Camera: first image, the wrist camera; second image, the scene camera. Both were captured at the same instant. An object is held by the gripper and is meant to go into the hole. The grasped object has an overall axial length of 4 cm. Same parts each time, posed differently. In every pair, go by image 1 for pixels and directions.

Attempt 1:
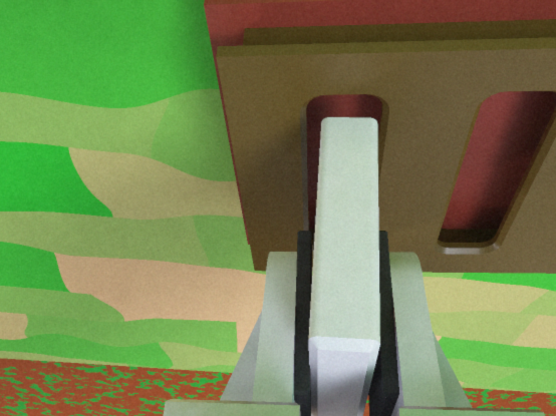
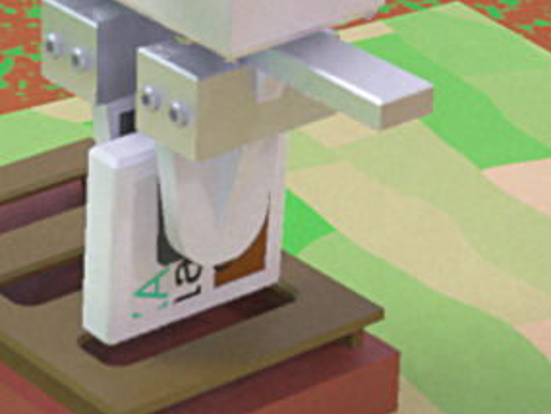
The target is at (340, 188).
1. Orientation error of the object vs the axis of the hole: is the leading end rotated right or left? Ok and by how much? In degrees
2° right
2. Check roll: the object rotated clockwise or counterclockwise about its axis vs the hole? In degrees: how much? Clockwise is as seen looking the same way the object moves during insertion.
0°
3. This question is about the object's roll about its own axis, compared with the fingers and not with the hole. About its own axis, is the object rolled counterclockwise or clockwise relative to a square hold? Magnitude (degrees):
0°
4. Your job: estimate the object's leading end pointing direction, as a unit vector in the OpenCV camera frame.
[0.10, -0.84, 0.53]

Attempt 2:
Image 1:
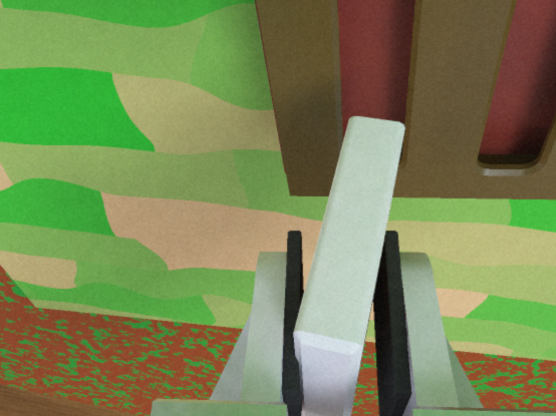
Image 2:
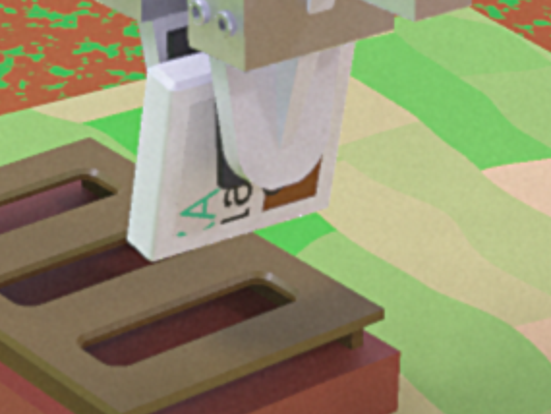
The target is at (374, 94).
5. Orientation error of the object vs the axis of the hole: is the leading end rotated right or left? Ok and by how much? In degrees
8° right
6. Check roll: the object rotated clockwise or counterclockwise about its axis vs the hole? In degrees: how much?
4° clockwise
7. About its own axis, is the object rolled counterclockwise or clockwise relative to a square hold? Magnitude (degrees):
0°
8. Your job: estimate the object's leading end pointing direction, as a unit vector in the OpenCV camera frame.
[0.26, -0.83, 0.50]

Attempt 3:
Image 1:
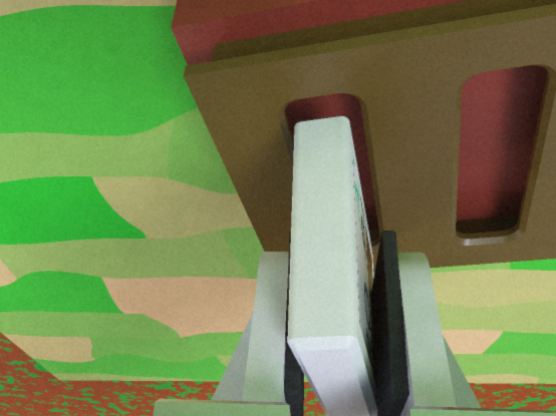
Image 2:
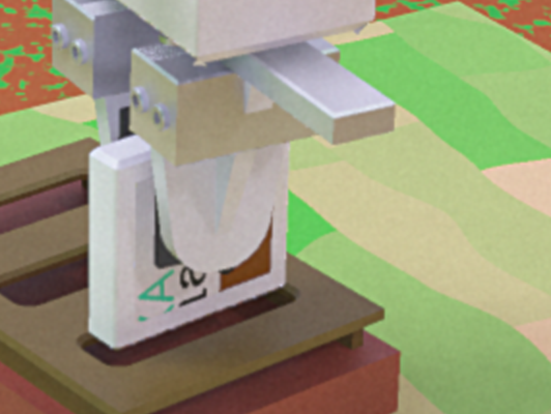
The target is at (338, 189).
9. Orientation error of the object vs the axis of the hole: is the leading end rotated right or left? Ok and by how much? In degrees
0°
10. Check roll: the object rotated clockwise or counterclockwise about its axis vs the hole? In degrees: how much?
0°
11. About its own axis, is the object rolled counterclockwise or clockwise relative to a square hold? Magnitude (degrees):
10° counterclockwise
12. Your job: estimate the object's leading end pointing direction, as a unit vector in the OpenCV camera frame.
[0.05, -0.84, 0.54]

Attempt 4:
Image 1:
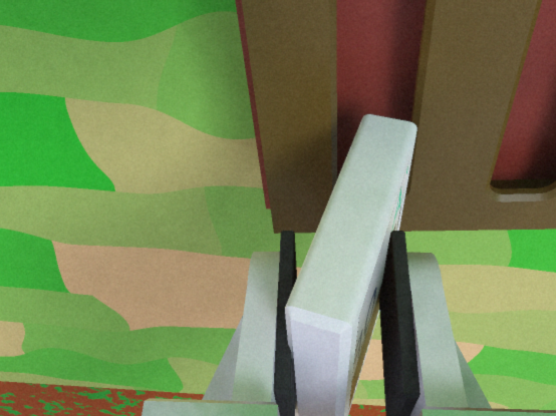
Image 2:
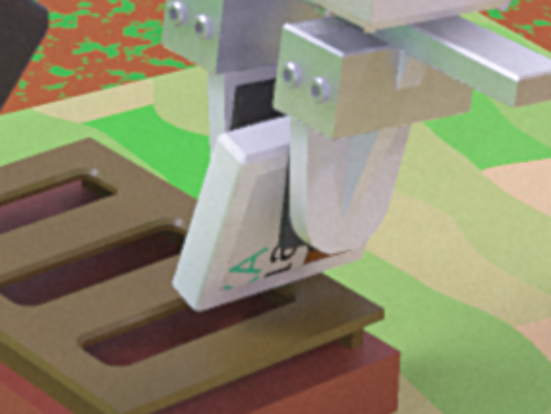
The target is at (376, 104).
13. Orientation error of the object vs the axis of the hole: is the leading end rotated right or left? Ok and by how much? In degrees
18° right
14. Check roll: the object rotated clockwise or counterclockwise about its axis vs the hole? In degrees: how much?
2° clockwise
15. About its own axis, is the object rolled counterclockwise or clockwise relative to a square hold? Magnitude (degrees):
0°
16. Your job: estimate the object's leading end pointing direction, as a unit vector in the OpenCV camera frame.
[0.36, -0.76, 0.54]
